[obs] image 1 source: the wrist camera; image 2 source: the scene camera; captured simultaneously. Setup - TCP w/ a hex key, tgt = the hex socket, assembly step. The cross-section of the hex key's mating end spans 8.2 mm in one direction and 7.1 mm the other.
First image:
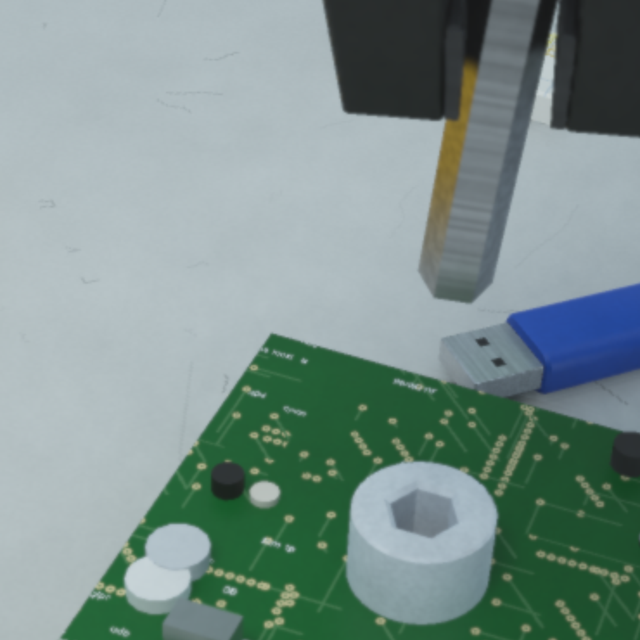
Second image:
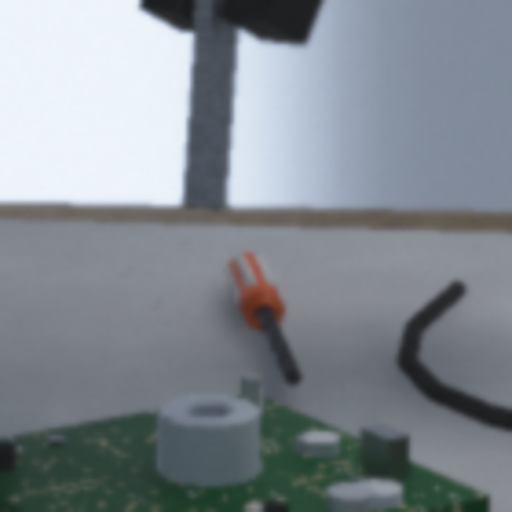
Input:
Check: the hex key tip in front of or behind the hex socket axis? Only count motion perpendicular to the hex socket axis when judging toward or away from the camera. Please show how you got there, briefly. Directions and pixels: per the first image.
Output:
The first image: lower end at [454, 279], hex socket at [424, 509]
The second image: lower end at [204, 208], hex socket at [207, 408]
Let g be the gap along the axis, d the offset away from the first image's camera, and s the offset to the right in the first image
s ≈ 0.6 mm
In the first image it looks 25.0 mm out along the axis: 0.73 g + 0.69 d = 25.0
In the second image it looks 33.9 mm out along the axis: 0.96 g - 0.21 d + 0.2 s = 33.9
Solving: g = 35.0 mm, d = -0.8 mm
Answer: In front
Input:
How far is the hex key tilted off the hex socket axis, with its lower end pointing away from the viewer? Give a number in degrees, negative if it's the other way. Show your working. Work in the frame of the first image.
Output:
If it were straight, the hex key would be seen about 54° from end-on
It's seen about 43° from end-on
Its top leans 54 - 43 = 11° toward the viewer, so its lower end points away from the viewer
Answer: 11
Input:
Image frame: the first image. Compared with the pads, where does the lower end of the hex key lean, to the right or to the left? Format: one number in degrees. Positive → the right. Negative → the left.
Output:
-6
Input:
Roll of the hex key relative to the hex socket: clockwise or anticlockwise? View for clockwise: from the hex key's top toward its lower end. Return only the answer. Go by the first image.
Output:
Anticlockwise
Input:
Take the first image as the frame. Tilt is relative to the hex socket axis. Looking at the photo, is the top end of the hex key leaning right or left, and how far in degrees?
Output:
Right, 4°
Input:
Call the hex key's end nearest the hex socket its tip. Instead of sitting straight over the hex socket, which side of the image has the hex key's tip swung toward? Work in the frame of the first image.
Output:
Left
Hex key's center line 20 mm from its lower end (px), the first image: [482, 146]
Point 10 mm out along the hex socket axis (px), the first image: [431, 447]
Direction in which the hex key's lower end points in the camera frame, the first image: [-0.19, 0.61, 0.77]
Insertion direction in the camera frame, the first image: [-0.13, 0.76, 0.64]
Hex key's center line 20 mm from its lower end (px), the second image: [212, 92]
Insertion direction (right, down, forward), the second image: [0.04, 0.99, 0.14]
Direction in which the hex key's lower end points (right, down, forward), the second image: [-0.07, 1.00, -0.03]
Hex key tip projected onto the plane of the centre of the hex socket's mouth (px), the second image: [208, 407]
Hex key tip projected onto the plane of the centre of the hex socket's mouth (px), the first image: [428, 513]
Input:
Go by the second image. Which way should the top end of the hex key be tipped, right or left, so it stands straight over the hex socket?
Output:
It should be tipped left.
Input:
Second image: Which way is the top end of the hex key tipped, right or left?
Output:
It's tipped right.
